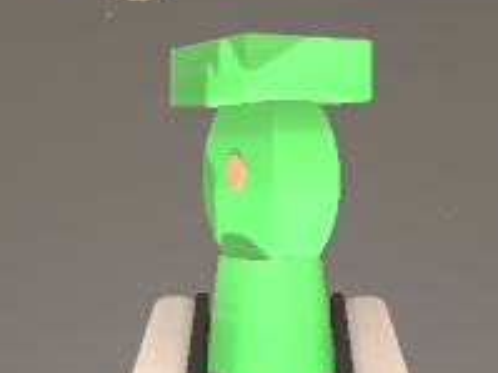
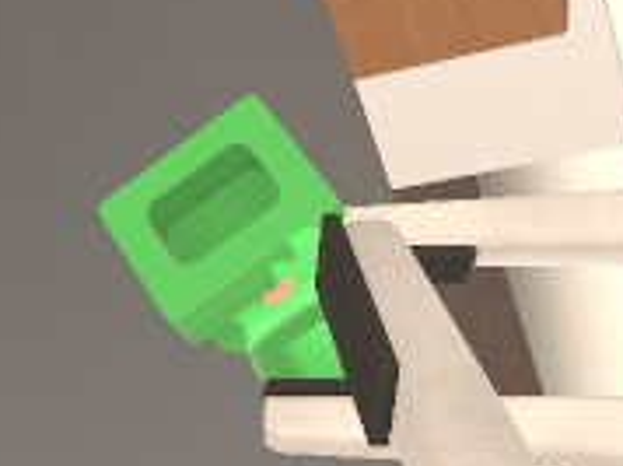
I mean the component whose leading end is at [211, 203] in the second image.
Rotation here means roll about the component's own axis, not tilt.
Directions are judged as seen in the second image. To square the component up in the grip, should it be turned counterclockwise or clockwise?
clockwise
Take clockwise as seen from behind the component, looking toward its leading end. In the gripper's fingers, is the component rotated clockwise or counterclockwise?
clockwise
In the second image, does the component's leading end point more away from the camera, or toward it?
toward
